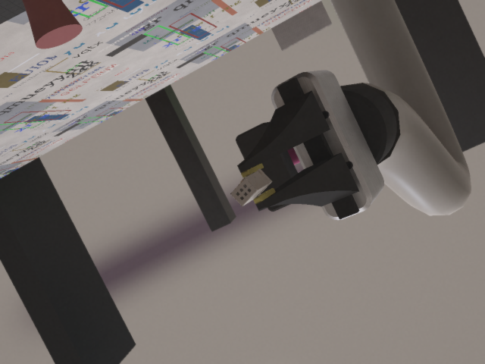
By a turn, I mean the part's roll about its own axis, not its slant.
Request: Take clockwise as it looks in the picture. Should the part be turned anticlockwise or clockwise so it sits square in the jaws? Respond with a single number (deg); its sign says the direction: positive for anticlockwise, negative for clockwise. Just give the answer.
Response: -20
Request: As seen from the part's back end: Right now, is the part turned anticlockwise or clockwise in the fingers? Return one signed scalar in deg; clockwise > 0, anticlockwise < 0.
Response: 20
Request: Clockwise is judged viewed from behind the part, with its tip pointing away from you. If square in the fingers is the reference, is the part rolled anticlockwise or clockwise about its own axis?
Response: Clockwise
